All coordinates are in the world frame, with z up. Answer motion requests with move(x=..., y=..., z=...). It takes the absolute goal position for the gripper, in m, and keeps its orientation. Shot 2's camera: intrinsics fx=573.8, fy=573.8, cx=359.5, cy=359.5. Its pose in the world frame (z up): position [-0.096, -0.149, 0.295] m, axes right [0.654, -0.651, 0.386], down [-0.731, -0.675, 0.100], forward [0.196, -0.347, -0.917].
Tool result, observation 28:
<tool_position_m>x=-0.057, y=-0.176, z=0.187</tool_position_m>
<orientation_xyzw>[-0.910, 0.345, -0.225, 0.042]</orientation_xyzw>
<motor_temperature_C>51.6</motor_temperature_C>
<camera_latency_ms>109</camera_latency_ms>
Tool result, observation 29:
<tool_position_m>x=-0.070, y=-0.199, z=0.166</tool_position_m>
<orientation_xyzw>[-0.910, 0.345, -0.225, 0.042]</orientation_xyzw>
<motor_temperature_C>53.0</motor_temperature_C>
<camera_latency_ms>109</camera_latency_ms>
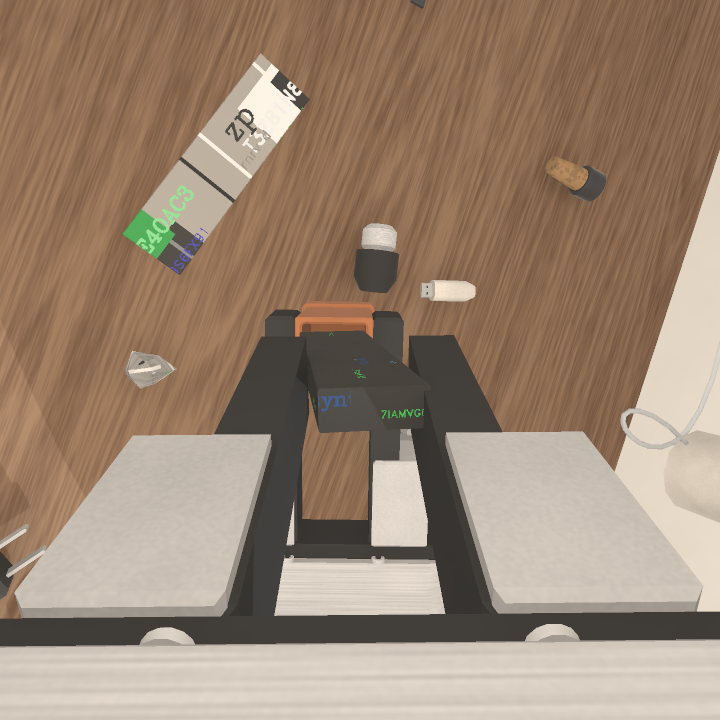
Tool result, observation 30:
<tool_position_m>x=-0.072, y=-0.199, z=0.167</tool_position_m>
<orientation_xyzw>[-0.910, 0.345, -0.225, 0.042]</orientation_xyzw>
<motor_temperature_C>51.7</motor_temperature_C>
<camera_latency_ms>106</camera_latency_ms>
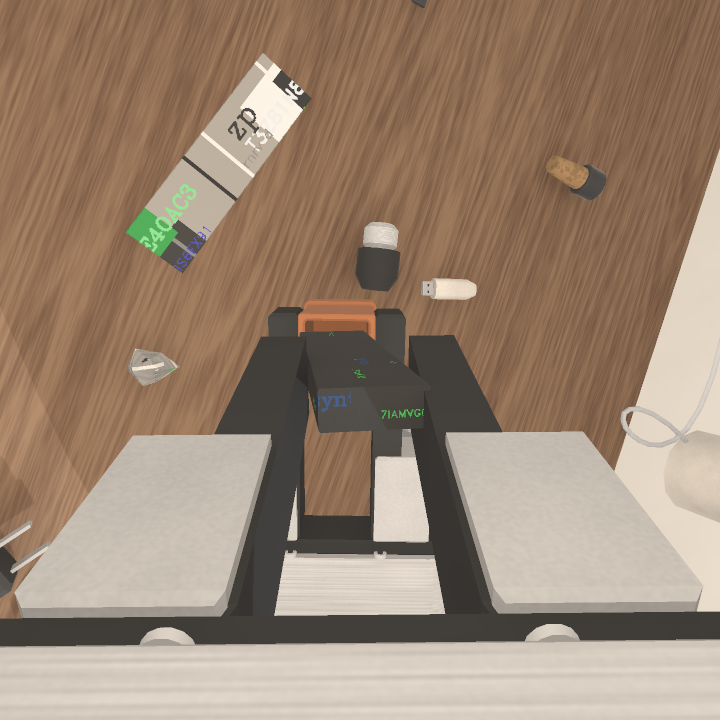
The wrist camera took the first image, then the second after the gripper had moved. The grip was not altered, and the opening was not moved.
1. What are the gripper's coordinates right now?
x=-0.072, y=-0.199, z=0.167
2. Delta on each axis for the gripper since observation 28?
x=-0.015, y=-0.023, z=-0.020
